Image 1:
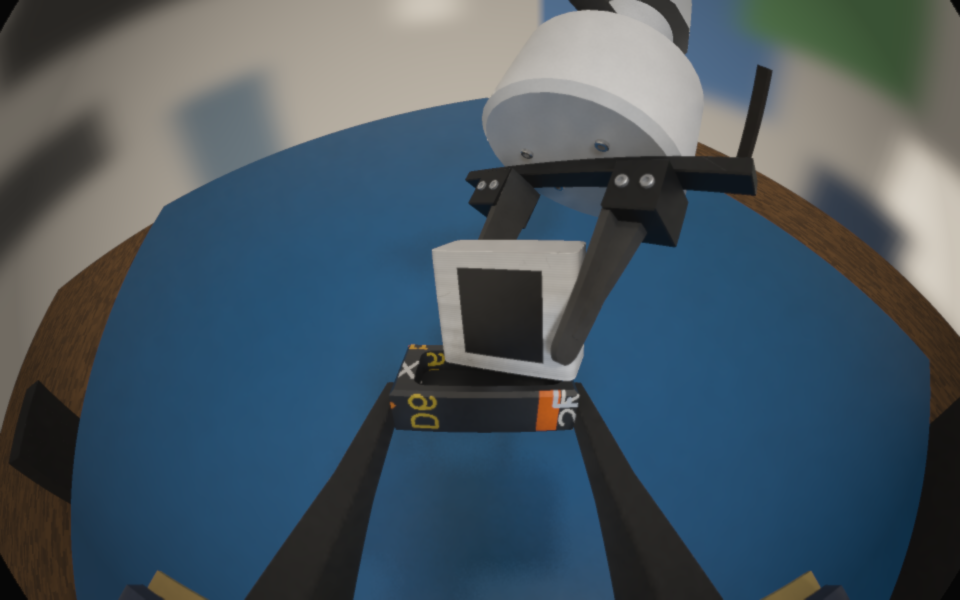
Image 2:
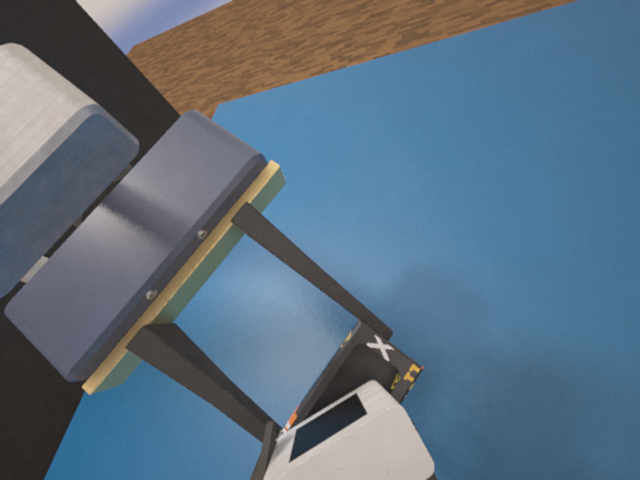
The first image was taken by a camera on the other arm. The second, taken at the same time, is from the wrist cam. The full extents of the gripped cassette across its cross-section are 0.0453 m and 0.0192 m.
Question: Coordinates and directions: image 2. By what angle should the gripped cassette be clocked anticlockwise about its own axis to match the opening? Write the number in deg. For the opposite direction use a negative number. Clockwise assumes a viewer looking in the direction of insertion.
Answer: +25

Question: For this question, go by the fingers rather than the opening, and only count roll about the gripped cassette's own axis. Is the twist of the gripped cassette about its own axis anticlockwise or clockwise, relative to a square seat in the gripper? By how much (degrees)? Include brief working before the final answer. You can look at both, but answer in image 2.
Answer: Across its leading end, its midline runs from [286, 463] to [387, 400]
Square in the fingers, that would run from [280, 431] to [396, 431]
So it's rolled about 29° anticlockwise
Answer: Anticlockwise, 29 degrees

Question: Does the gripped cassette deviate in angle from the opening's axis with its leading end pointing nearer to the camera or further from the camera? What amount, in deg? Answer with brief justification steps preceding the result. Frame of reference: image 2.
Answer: If it were straight, the gripped cassette would be seen about 19° from end-on
It's seen about 17° from end-on
Its rear end leans 19 - 17 = 2° nearer to the camera, so its leading end points further from the camera
Answer: Further, 2 degrees

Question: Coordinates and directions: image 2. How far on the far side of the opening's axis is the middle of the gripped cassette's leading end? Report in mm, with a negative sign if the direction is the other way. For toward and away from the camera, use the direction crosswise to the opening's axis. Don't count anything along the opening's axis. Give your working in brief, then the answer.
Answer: Image 2: leading end at [338, 431], opening at [347, 406]
Image 1: leading end at [513, 357], opening at [487, 367]
Let g be the gap along the axis, d the offset away from image 2's camera, and s the offset to the right in image 2
s ≈ -3.4 mm
In image 2 it looks 8.5 mm out along the axis: 0.26 g + 0.96 d + 0.05 s = 8.5
In image 1 it looks 3.2 mm out along the axis: 0.84 g + 0.31 d + 0.44 s = 3.2
Solving: g = 2.5 mm, d = 8.4 mm
Answer: +8.4
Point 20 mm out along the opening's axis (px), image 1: [488, 313]
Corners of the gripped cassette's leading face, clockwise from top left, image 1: [442, 361], [467, 338], [584, 352], [573, 382]
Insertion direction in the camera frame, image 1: [0.00, 0.94, 0.35]
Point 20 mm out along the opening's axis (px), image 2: [348, 424]
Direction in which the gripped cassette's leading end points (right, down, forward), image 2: [0.00, 0.28, 0.96]
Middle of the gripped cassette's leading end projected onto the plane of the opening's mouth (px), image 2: [338, 429]
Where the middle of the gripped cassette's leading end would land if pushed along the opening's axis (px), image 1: [513, 364]
